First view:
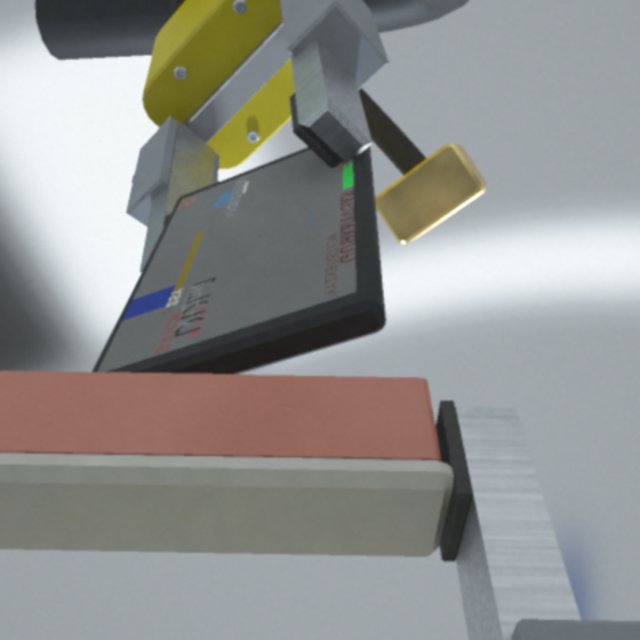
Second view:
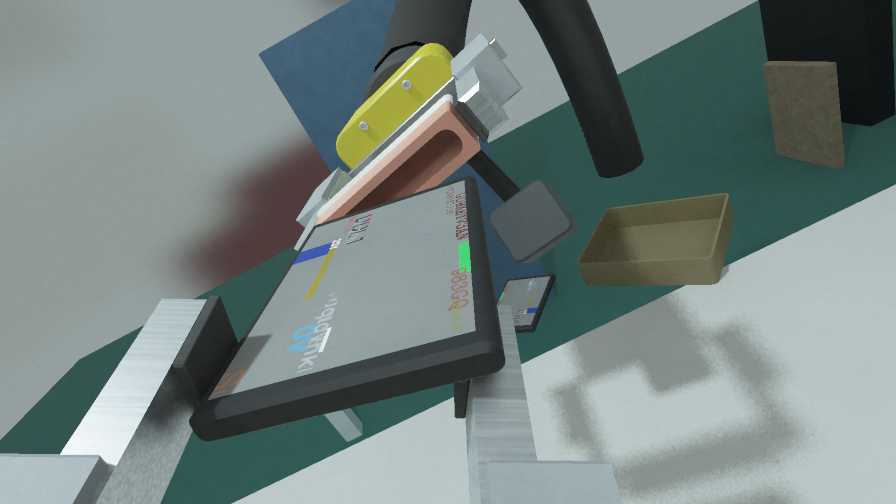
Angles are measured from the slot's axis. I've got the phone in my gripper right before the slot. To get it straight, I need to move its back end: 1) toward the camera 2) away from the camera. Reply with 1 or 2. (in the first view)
1
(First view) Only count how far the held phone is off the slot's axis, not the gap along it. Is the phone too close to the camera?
Yes.
